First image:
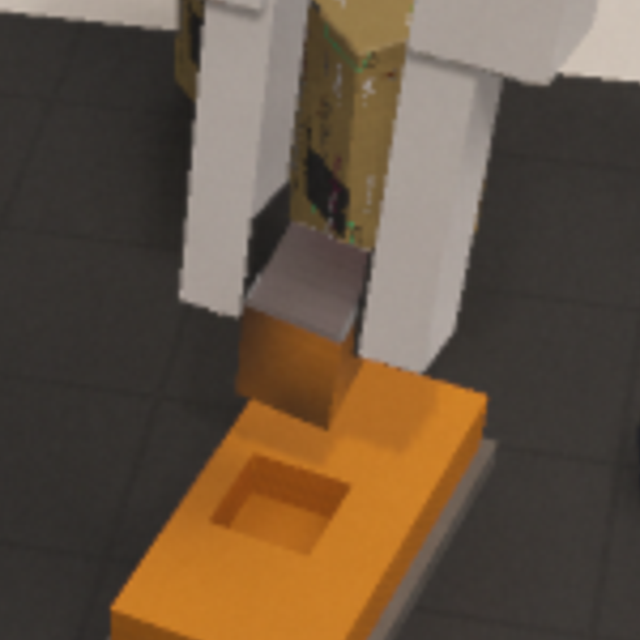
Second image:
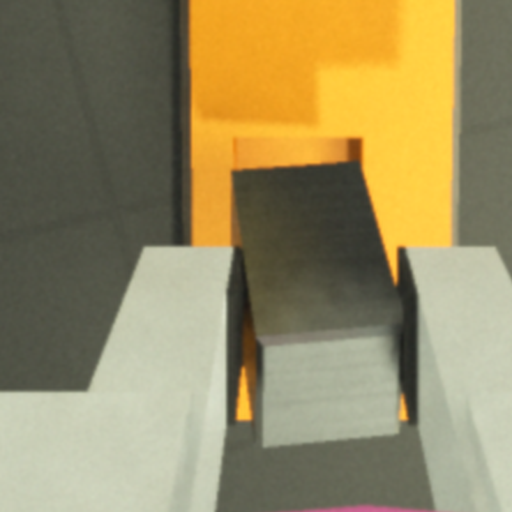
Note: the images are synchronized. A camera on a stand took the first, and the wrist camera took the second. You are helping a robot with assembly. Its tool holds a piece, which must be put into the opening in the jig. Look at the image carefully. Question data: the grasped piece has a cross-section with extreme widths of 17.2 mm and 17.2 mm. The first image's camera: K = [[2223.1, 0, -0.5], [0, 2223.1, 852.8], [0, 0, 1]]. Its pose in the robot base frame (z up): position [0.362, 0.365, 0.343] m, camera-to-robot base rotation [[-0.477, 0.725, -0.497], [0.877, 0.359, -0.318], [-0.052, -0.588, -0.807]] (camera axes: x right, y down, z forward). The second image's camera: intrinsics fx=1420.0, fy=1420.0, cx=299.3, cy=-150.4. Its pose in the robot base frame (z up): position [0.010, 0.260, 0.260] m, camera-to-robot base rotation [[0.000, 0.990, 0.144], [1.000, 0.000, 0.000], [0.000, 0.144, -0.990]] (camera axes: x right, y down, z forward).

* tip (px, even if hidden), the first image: (303, 373)
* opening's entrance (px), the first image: (280, 503)
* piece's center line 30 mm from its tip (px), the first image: (314, 281)
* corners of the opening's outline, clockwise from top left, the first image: (253, 452), (353, 485), (308, 556), (207, 521)
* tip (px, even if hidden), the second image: (293, 212)
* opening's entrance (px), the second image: (298, 199)
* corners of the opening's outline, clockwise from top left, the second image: (233, 137), (363, 137), (362, 260), (234, 260)
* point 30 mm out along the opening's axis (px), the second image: (298, 288)
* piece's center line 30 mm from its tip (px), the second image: (329, 384)
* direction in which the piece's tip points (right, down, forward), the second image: [-0.14, -0.43, 0.89]
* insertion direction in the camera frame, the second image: [0.00, -0.14, 0.99]
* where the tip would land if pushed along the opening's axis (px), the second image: (294, 149)
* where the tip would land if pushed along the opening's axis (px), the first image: (295, 474)

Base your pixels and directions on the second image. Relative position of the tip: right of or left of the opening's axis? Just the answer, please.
left

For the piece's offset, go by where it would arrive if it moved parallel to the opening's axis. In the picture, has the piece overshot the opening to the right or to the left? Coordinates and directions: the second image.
It has overshot to the left.

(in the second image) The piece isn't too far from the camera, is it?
No, it isn't.

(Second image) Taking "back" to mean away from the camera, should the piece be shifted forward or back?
back

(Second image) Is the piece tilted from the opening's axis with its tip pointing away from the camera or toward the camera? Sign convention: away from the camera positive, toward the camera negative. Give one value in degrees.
-18

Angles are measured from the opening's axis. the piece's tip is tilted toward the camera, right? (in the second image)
yes

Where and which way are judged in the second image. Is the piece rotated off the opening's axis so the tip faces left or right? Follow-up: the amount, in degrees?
left, 8°

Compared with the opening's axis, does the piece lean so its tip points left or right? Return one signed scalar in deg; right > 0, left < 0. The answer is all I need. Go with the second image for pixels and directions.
-8

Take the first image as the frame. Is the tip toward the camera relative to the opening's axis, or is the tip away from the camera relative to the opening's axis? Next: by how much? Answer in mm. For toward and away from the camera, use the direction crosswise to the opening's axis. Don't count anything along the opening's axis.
away, 7.5 mm

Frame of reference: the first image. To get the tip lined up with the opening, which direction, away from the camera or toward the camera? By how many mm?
toward, 7.5 mm
